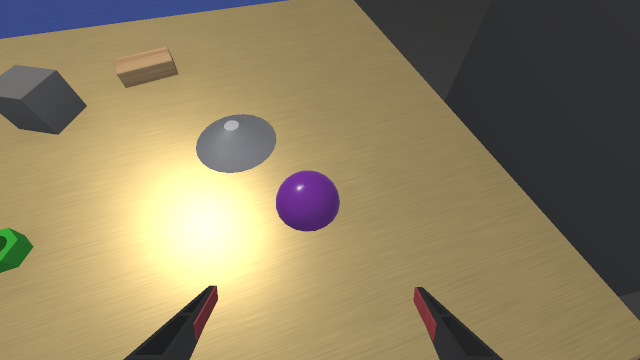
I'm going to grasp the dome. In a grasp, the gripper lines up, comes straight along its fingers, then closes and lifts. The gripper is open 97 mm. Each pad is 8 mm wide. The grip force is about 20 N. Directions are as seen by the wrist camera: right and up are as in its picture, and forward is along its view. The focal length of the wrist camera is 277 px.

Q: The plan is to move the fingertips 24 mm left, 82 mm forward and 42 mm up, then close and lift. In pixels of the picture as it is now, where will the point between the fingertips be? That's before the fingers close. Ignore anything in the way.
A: (287, 197)

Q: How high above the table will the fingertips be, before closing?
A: 8 mm

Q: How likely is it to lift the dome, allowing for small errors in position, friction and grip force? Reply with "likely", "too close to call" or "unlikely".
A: likely

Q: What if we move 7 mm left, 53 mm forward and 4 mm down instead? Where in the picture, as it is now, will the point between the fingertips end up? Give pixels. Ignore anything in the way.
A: (307, 267)

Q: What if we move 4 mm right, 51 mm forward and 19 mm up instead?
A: (323, 233)

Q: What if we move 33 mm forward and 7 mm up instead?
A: (316, 260)

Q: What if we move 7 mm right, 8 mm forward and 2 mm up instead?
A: (329, 284)

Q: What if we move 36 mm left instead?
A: (243, 293)

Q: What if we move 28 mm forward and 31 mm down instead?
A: (316, 327)

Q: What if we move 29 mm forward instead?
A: (316, 273)

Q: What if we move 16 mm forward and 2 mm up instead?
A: (316, 277)
